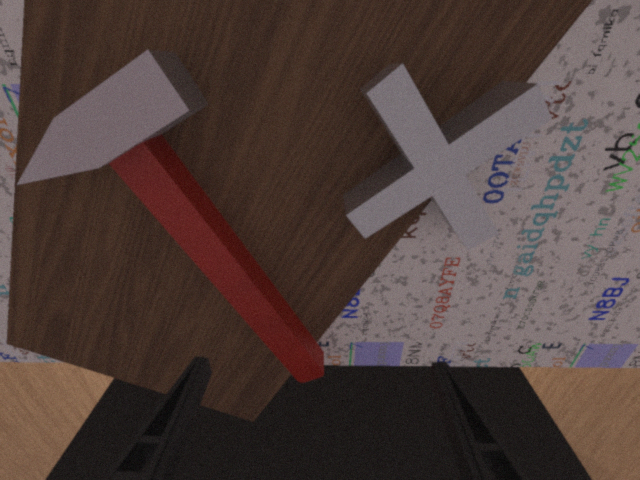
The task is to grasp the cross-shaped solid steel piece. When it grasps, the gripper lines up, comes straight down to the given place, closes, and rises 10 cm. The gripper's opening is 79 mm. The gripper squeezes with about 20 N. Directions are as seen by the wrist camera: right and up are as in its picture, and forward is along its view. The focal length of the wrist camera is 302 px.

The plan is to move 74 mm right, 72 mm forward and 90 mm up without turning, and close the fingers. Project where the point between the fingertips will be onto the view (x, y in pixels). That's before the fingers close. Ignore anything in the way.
[443, 166]

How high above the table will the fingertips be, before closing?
27 mm

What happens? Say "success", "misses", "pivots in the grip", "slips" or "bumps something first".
success

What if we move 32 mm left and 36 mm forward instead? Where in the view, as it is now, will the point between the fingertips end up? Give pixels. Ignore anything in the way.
[252, 335]

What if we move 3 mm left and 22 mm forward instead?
[313, 345]

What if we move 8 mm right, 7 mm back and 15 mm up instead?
[344, 331]

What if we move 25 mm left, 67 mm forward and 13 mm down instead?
[277, 340]

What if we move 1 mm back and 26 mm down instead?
[319, 439]

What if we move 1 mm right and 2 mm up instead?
[323, 361]

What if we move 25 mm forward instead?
[319, 343]

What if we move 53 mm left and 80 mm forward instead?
[236, 313]
